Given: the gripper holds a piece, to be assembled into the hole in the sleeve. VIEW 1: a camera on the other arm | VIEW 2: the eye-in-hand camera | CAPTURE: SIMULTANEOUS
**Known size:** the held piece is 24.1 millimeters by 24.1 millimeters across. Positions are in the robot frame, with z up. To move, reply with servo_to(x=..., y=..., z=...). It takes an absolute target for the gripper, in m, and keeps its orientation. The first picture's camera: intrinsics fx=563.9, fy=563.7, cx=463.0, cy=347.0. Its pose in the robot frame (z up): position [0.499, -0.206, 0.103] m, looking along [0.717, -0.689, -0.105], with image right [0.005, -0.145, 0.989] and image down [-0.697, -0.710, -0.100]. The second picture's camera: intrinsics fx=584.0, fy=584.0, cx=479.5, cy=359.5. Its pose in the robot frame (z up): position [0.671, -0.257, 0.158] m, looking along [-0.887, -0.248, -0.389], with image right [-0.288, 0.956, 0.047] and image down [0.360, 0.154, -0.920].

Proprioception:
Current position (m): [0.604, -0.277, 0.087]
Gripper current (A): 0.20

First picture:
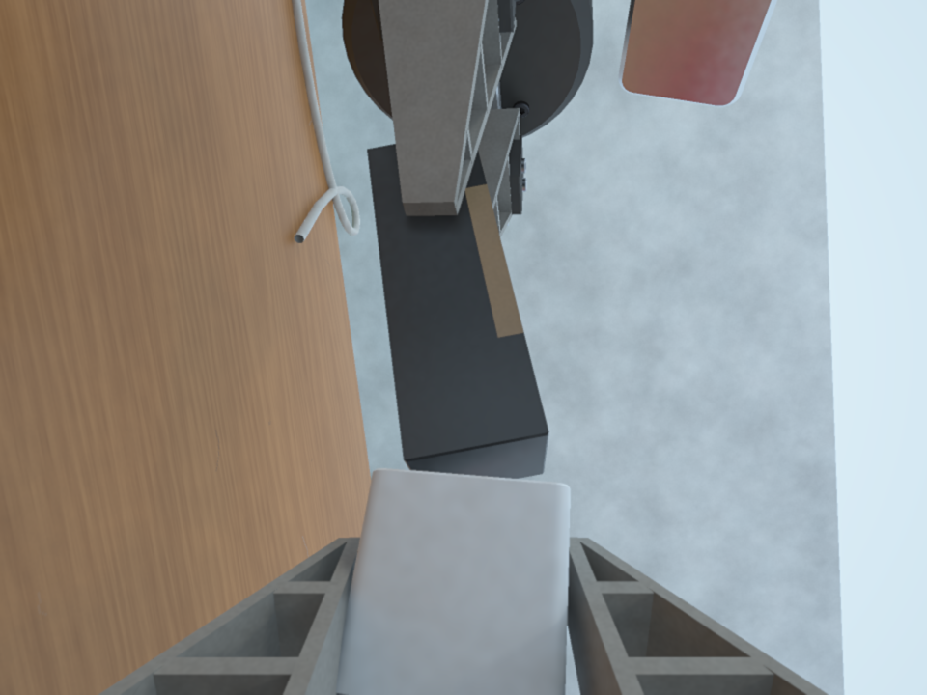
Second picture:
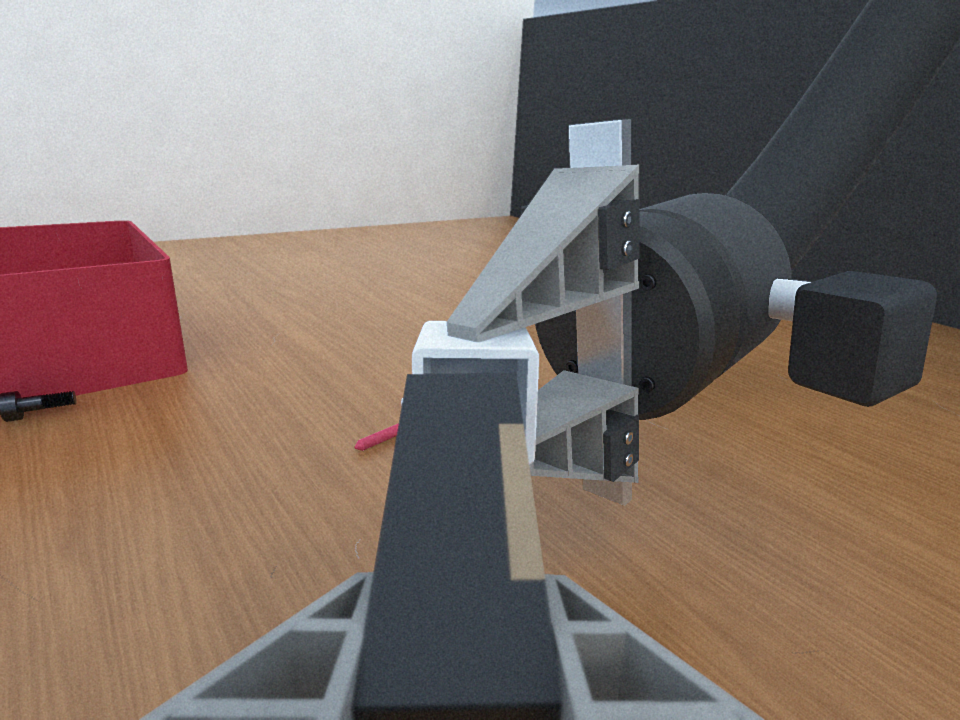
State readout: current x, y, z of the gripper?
[0.604, -0.277, 0.087]
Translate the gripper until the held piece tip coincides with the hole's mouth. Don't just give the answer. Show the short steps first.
Now at [0.604, -0.277, 0.087]
Move by [-0.006, 0.001, -0.001]
x: 0.604 - 0.006 = 0.598
y: -0.277 + 0.001 = -0.276
z: 0.087 - 0.001 = 0.086
Answer: servo_to(x=0.598, y=-0.276, z=0.086)
